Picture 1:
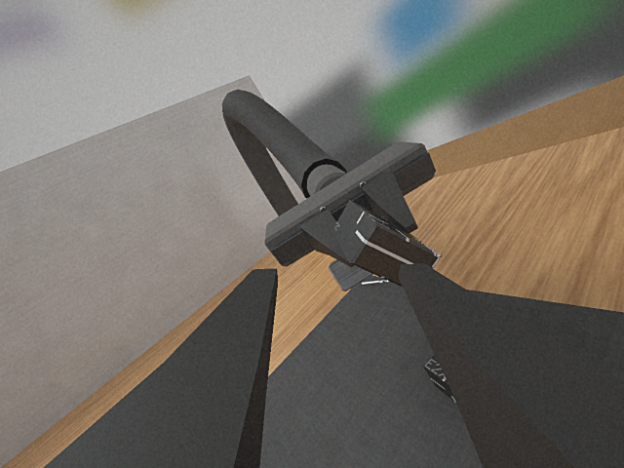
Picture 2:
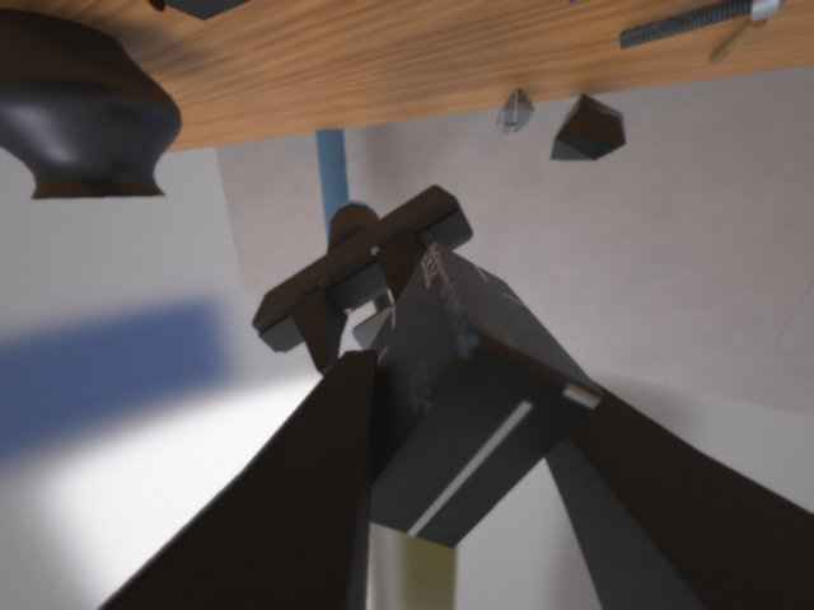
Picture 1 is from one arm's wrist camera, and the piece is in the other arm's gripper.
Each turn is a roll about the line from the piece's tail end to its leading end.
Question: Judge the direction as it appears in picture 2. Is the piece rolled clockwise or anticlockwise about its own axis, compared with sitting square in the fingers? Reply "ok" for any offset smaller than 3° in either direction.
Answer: Clockwise
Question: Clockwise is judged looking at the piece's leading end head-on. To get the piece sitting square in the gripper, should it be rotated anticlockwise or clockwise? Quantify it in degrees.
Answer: Clockwise, 31°
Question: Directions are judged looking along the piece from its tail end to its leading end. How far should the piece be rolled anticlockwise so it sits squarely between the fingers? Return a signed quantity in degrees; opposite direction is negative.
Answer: 31
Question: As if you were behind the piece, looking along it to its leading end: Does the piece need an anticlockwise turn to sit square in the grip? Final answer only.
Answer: Yes
